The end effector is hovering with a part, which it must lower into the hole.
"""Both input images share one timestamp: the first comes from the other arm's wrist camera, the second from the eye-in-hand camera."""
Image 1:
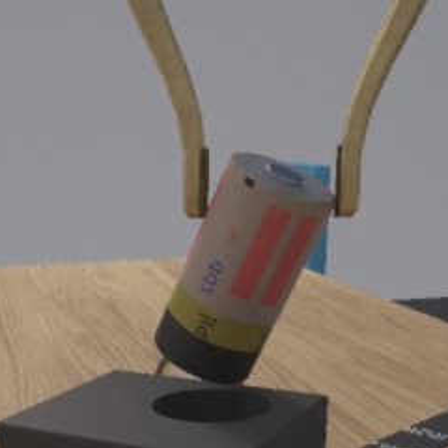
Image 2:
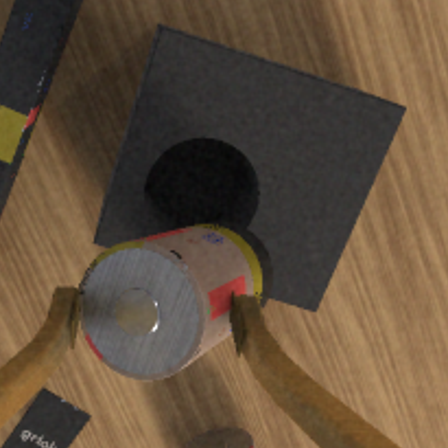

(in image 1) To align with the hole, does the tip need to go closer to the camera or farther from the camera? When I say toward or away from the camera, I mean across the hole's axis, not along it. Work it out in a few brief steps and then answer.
Image 1: tip at (201, 355), hole at (210, 404)
Image 2: tip at (220, 274), hole at (201, 195)
Let g be the gap along the axis, d the offset away from image 1's camera, and s the offset to the right in image 1
s ≈ -2.9 mm
In image 1 it looks 15.9 mm out along the axis: 0.96 g + 0.28 d = 15.9
In image 2 it looks 24.7 mm out along the axis: 0.25 g + 0.95 d - 0.17 s = 24.7
Solving: g = 9.9 mm, d = 22.9 mm
Final answer: Closer

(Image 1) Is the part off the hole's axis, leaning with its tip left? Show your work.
Tip at (201, 355)
50 mm back along its center line: (268, 212)
If it were straight, that would be at (202, 193)
The difference has a component of 64.7 px right
At about 3.41 px/mm, that's 64.7 / 3.41 = 19.0 mm
Its tail end leans asin(19.0 / 50) = 22° that way, so its tip points left
Final answer: Yes

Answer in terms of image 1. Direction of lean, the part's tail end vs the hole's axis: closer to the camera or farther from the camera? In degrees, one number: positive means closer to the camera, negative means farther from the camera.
14
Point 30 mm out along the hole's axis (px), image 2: (209, 222)
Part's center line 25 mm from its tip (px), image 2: (192, 287)
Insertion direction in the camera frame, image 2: [0.04, -0.34, 0.94]
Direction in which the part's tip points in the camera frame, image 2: [0.45, -0.14, 0.88]
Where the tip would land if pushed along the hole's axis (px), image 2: (217, 263)
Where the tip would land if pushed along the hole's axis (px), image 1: (201, 384)

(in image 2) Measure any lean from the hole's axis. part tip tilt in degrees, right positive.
20

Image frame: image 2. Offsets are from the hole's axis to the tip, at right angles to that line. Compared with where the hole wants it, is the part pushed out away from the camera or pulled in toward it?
Pushed out

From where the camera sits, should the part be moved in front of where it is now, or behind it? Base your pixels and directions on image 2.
in front
